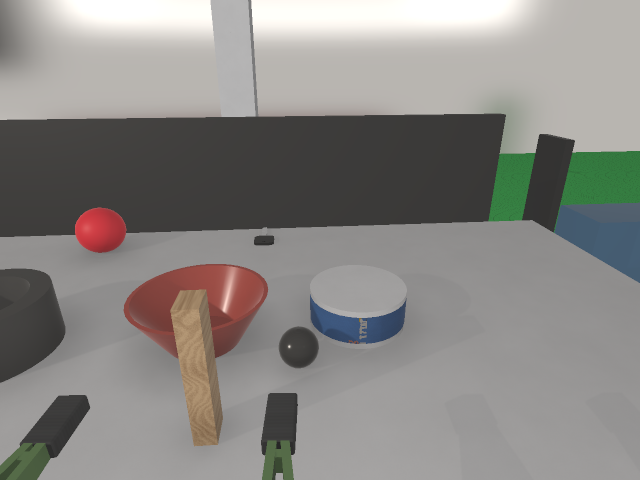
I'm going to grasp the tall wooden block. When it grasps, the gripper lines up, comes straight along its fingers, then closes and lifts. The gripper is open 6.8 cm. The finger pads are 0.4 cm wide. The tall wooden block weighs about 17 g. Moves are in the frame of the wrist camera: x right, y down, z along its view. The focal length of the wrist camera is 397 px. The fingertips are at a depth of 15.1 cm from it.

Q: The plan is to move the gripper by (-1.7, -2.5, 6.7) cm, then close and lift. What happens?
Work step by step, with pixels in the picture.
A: Open fingertips: (129, 305) and (253, 304)
Their height above the table: 9.1 cm
Way in: clear.
The fingers overlap it by 1.4 cm from their tips.
Width at the pads: 1.4 cm
Once gripped, the pads press on it head-on.
Weight: about 17 g
Center of mass: (199, 370)
The pads can hold that.
Answer: It's held firmly, and lifts cleanly.
